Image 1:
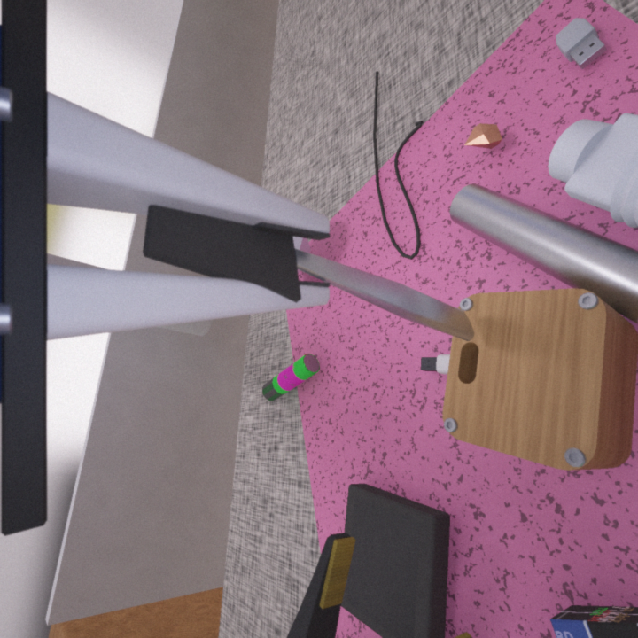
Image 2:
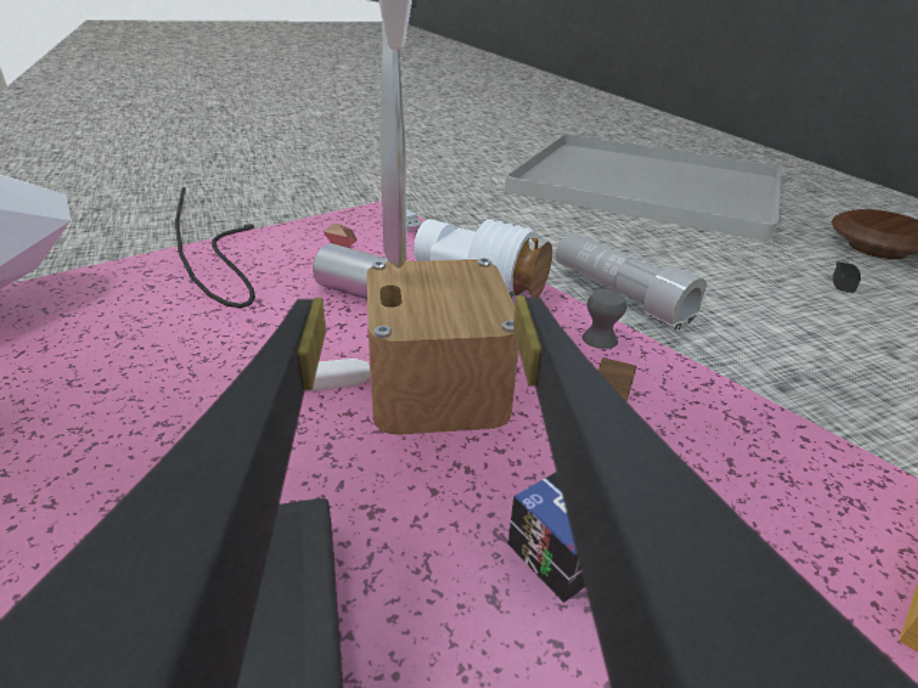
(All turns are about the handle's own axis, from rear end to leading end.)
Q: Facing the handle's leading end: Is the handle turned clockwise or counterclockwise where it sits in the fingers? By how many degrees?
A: 28 degrees clockwise
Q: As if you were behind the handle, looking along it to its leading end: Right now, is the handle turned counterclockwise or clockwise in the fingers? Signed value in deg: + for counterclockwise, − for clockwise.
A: 28
